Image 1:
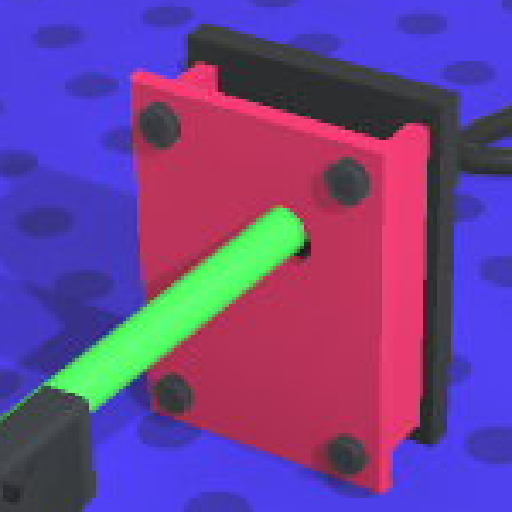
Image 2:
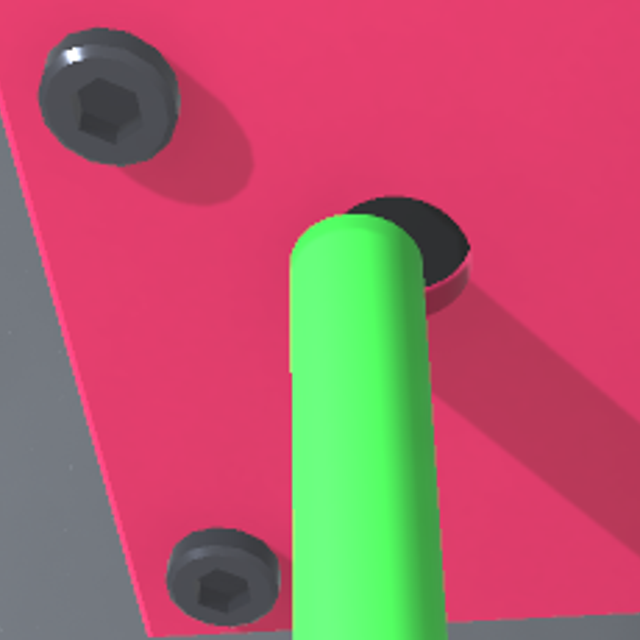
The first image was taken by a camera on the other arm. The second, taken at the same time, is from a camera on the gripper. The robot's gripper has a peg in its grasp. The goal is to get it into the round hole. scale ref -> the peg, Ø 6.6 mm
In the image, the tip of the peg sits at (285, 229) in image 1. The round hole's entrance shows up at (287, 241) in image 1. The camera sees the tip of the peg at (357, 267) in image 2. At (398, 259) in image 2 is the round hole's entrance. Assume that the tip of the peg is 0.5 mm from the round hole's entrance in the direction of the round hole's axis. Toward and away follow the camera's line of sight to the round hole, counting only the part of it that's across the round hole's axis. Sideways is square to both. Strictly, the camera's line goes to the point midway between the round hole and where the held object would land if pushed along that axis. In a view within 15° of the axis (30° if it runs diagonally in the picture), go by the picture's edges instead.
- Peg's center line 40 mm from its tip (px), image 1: (96, 375)
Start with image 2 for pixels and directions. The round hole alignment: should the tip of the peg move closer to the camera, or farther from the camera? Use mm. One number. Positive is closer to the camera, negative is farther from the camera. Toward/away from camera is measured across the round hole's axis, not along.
0
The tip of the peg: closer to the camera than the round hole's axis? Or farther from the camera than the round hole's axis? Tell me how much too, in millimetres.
0 mm
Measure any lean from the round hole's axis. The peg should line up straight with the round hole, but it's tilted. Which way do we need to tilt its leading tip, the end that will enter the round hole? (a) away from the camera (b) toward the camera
a
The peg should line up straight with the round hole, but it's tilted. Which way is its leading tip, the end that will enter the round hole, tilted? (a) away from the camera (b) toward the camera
b
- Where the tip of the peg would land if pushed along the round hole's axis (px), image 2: (357, 261)
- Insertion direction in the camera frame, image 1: [0.55, -0.57, 0.61]
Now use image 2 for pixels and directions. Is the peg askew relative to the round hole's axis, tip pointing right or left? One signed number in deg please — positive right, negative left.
-4
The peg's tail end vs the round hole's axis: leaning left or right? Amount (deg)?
Right, 4°
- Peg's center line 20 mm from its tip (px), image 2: (368, 556)
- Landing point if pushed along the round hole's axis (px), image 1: (287, 227)
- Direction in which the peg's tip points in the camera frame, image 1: [0.61, -0.58, 0.54]
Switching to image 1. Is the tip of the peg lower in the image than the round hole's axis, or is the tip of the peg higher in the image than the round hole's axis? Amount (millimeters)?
Higher, 1 mm
